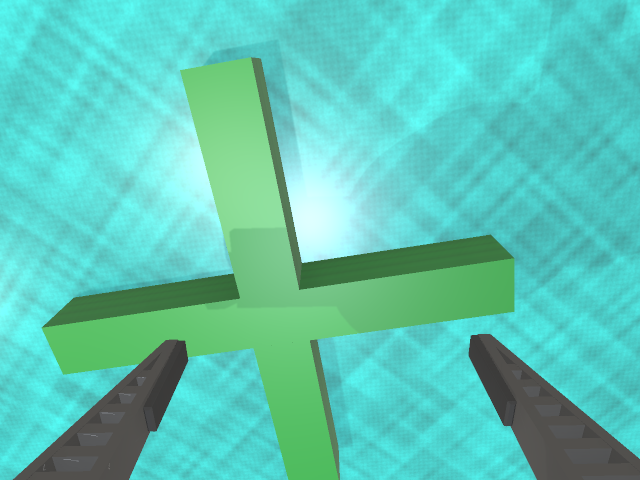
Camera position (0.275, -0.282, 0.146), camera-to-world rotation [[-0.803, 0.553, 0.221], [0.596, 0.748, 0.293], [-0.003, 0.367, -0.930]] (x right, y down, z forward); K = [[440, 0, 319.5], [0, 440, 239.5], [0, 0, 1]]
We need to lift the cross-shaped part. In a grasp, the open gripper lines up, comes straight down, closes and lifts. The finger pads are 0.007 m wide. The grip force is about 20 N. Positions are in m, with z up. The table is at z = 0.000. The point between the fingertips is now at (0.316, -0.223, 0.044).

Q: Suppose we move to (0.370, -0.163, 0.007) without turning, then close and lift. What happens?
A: It's held firmly, and lifts cleanly.
